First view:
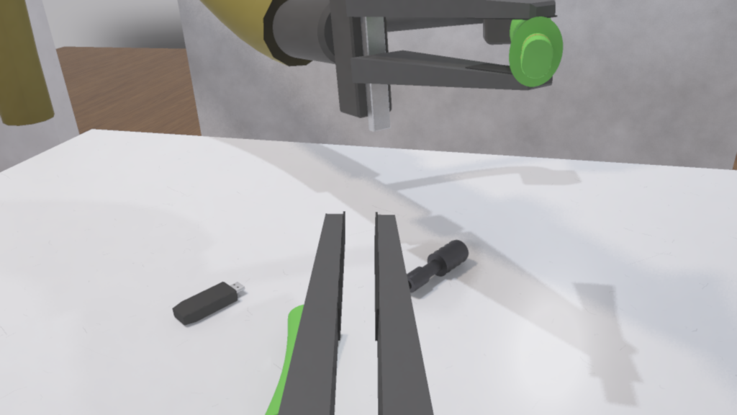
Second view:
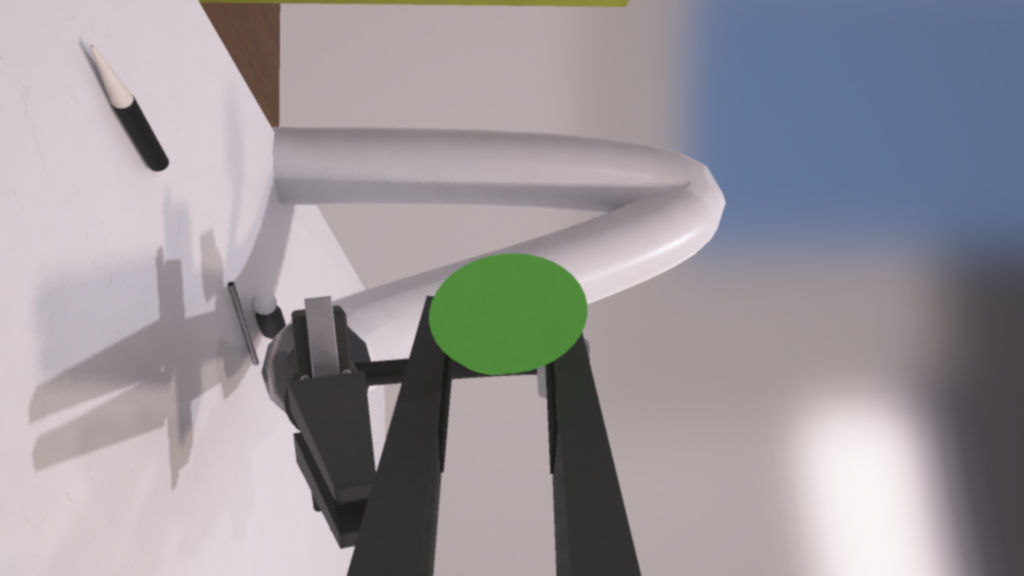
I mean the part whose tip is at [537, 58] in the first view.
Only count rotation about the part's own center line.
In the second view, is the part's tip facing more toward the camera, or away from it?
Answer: away
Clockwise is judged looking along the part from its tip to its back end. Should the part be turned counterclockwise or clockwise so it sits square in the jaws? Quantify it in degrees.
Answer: 8 degrees counterclockwise
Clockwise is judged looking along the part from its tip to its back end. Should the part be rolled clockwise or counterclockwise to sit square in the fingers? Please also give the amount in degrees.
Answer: 8 degrees counterclockwise
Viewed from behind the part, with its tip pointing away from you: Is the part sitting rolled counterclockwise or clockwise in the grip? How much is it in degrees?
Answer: 8 degrees counterclockwise
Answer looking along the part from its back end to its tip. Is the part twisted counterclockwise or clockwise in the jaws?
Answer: counterclockwise
